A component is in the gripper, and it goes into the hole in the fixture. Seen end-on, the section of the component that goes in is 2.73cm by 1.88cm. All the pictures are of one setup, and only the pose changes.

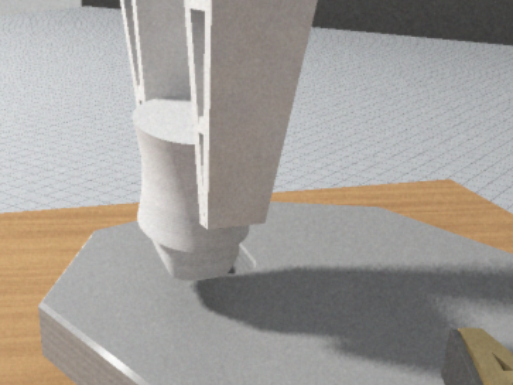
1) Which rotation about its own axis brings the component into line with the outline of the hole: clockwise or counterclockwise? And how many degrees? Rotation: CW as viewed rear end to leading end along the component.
Clockwise, 3°

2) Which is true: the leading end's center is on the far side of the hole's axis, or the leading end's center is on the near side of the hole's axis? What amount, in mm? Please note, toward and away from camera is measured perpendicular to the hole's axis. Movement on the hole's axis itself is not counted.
Near side, 23.2 mm
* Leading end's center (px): x=193, y=258
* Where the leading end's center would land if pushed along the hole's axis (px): x=193, y=288

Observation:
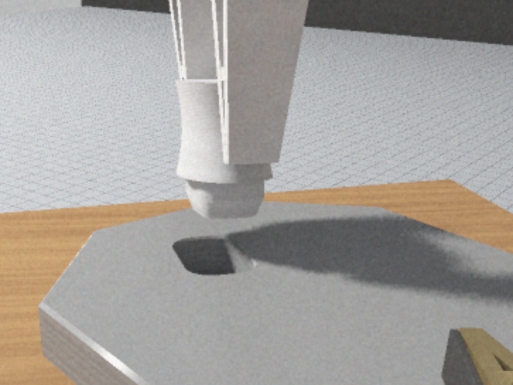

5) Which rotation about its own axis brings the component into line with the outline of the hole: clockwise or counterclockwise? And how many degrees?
0°

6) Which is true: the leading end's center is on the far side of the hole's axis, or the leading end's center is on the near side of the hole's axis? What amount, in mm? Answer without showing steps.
Far side, 9.6 mm
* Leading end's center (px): x=223, y=211
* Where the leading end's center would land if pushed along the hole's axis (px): x=223, y=242

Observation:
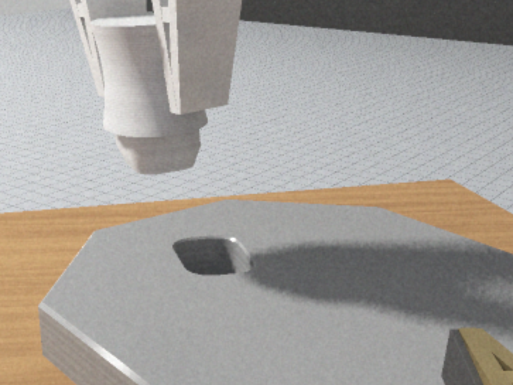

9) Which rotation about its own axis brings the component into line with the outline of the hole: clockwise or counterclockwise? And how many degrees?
Clockwise, 4°

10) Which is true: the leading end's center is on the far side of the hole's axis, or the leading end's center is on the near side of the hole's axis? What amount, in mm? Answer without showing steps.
Near side, 2.3 mm
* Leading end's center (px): x=159, y=162
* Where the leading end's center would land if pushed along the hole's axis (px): x=160, y=257

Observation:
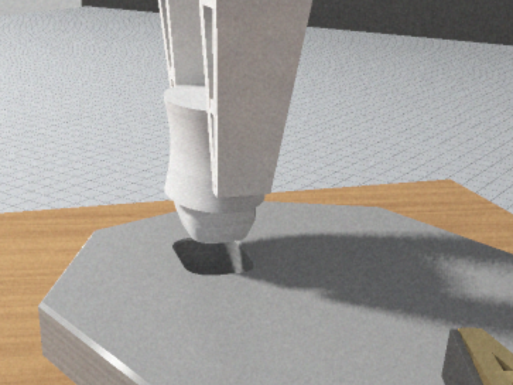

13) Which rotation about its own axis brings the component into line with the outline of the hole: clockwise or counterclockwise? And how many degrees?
0°

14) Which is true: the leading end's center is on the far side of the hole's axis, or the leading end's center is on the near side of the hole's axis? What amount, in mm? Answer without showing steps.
0.0 mm
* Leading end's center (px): x=213, y=228
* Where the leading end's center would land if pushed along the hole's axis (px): x=213, y=254

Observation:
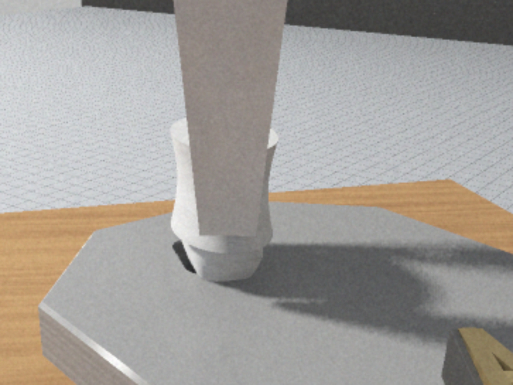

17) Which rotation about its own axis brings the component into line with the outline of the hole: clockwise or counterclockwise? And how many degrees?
Counterclockwise, 1°

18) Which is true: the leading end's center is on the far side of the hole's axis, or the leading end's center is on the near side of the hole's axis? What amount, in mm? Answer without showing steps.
Near side, 7.4 mm
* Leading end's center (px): x=220, y=263
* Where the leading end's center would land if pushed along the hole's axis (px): x=220, y=264

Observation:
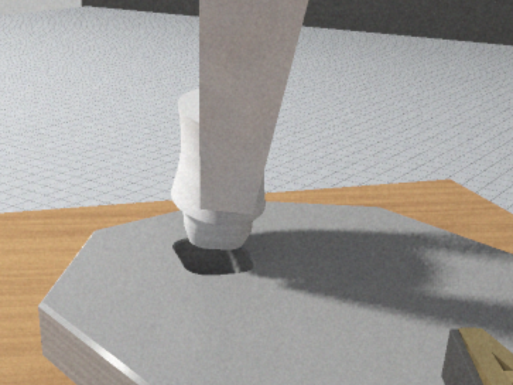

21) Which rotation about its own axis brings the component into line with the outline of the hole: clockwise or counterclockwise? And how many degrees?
Counterclockwise, 11°

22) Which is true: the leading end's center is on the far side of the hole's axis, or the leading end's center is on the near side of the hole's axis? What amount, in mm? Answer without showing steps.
Far side, 6.3 mm
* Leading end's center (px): x=214, y=231
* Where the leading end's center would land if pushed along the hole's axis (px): x=214, y=246

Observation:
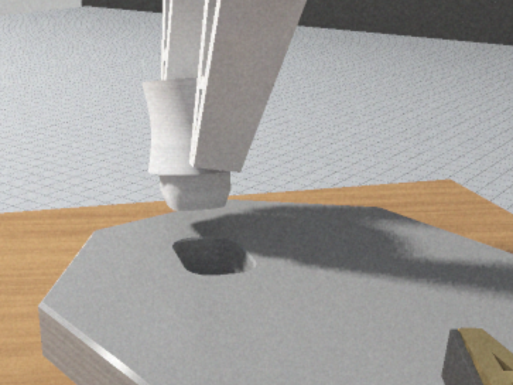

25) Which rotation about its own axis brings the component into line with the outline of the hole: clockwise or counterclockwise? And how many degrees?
Counterclockwise, 3°

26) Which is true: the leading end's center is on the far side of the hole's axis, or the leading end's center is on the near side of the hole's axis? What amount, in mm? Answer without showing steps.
Far side, 18.6 mm
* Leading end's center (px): x=195, y=205
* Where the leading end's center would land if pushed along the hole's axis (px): x=195, y=231
